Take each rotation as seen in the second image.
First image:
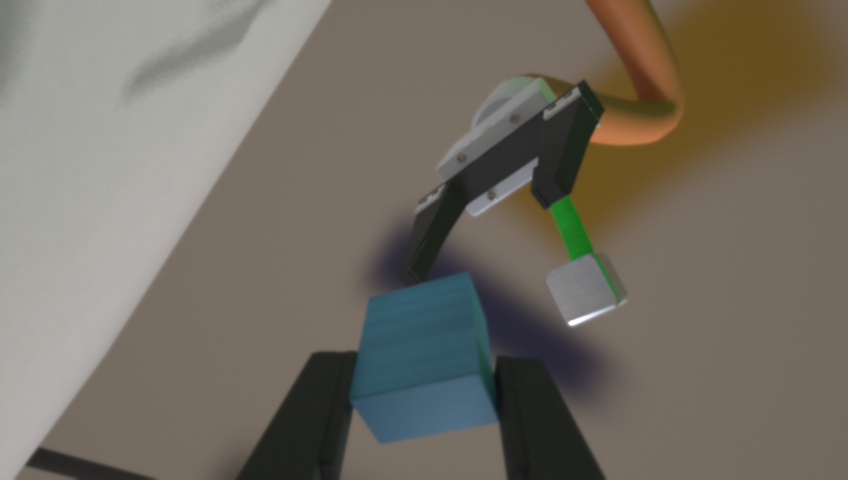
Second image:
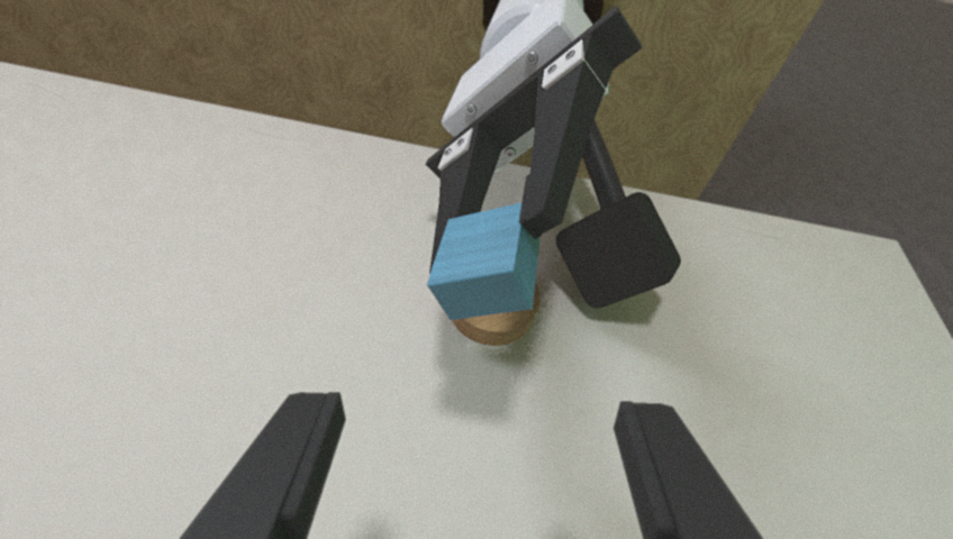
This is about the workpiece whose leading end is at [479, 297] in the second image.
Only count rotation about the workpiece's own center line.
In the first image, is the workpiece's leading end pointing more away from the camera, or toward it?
away
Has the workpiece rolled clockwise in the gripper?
yes
